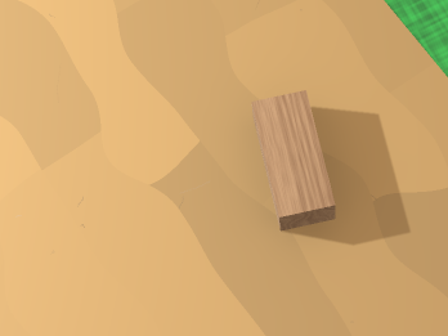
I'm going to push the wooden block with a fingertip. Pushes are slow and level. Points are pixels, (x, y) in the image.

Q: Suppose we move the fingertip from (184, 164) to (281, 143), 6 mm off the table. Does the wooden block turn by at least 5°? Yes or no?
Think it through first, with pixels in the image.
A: In the image, it goes mostly right.
The center of mass is at (293, 160).
The push's line passes above the center of mass.
Pushing right, above the center of mass, turns it clockwise.
Answer: Yes
